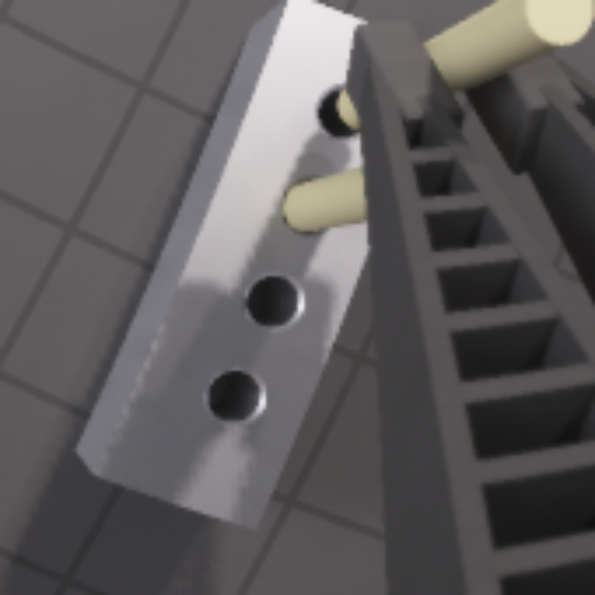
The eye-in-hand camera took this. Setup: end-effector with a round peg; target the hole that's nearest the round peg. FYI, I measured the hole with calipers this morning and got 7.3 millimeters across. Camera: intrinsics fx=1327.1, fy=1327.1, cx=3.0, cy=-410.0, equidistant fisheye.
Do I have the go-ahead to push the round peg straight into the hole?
Yes. It's lined up and straight, so push it straight in.
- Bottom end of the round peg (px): (362, 104)
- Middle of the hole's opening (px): (344, 112)
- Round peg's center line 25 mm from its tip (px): (424, 76)
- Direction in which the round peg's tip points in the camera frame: [-0.04, 0.49, 0.87]
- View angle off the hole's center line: 18°
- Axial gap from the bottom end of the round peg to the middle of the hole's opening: 8.4 mm
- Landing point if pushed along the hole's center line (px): (345, 112)
